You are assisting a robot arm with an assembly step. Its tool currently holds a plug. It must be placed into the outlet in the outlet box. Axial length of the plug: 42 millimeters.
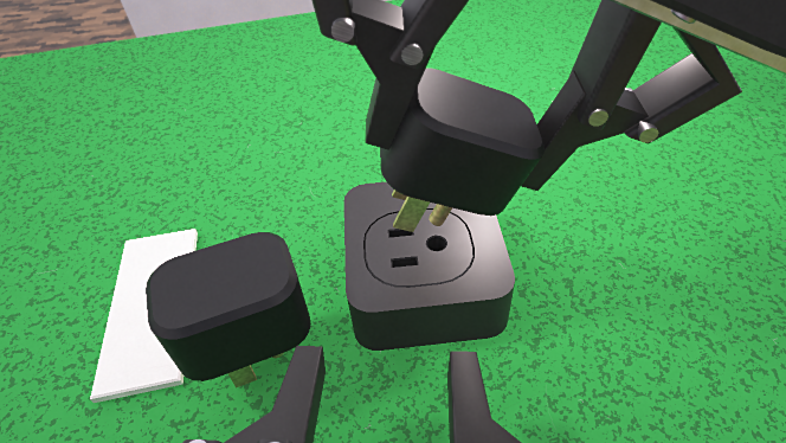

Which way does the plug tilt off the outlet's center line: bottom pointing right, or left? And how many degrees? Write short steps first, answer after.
Bottom at [417, 217]
30 mm back along its center line: [459, 143]
If it were straight, that would be at [414, 137]
The difference has a component of 44.7 px right
At about 3.78 px/mm, that's 44.7 / 3.78 = 11.8 mm
Its back end leans asin(11.8 / 30) = 23° that way, so its bottom points left
Final answer: Left, 23°
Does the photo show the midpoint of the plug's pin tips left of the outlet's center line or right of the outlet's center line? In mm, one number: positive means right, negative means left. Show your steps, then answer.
Bottom at [417, 217], outlet at [418, 245]
Gap along the axis ≈ 13.1 mm
Pushed straight in, it lands at [418, 245]
Its miss has a component of 0.3 px right
Scale that way ≈ 3.11 px/mm
Offset = 0.3 / 3.11 = 0.1 mm
Final answer: +0.1
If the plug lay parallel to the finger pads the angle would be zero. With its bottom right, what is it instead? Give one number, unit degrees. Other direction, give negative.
0
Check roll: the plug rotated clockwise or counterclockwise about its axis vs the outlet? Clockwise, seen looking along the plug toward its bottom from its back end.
Clockwise
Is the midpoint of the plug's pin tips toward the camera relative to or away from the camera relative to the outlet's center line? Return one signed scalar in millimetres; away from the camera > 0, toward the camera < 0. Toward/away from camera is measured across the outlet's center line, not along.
-0.2
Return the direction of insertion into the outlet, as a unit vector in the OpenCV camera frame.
[0.03, 0.70, 0.71]
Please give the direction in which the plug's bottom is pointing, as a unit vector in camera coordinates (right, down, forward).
[-0.37, 0.66, 0.66]
